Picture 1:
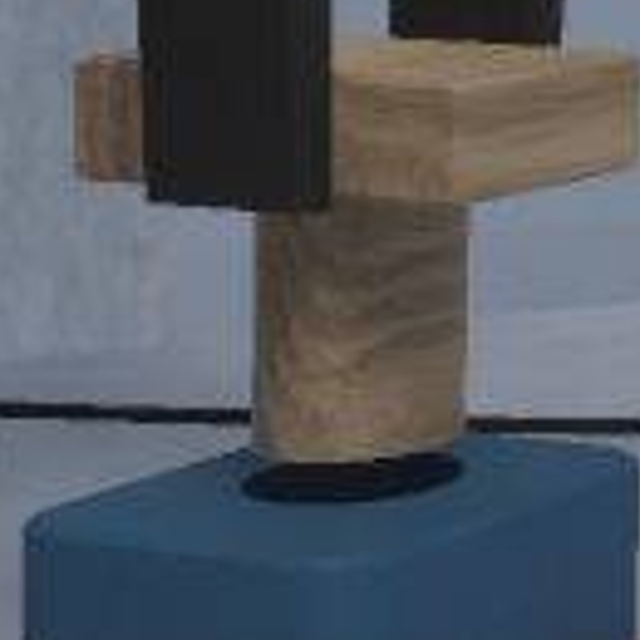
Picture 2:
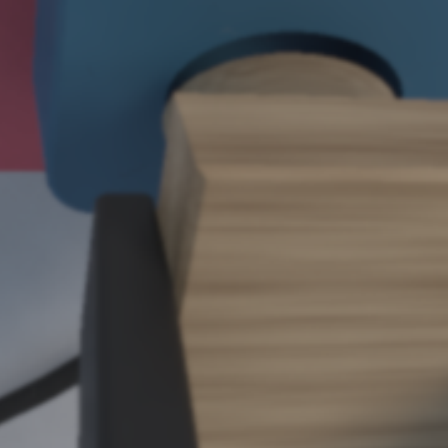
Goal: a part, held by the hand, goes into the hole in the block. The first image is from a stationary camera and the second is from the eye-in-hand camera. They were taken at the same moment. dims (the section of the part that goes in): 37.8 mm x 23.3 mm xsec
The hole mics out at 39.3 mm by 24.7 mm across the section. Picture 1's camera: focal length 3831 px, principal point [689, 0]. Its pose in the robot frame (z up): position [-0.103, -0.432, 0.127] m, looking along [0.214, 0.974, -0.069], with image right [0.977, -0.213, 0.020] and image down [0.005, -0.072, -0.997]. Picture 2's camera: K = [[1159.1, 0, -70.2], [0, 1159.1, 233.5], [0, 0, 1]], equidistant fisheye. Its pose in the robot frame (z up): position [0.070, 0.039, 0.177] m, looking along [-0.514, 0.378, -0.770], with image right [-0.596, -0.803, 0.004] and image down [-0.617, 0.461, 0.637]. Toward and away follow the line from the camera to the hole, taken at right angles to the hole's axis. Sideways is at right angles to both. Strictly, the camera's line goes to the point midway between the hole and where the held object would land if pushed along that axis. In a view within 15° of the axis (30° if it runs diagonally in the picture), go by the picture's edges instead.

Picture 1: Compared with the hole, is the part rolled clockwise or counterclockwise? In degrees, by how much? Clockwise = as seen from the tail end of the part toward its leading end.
0°
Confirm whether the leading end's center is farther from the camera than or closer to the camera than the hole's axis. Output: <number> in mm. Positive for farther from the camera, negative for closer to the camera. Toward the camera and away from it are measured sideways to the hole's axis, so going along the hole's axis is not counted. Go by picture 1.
1.8
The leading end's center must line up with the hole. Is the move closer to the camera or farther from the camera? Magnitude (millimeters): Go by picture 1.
closer, 1.8 mm
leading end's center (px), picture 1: [359, 437]
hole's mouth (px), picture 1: [354, 477]
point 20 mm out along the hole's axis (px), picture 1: [357, 322]
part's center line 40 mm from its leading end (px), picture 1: [365, 127]
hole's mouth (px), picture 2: [287, 100]
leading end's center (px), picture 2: [283, 119]
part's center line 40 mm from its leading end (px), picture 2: [356, 298]
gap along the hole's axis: 4.8 mm
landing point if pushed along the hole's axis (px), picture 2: [275, 102]
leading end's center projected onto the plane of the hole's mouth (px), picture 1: [359, 474]
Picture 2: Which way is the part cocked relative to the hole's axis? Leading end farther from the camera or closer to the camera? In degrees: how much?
0°
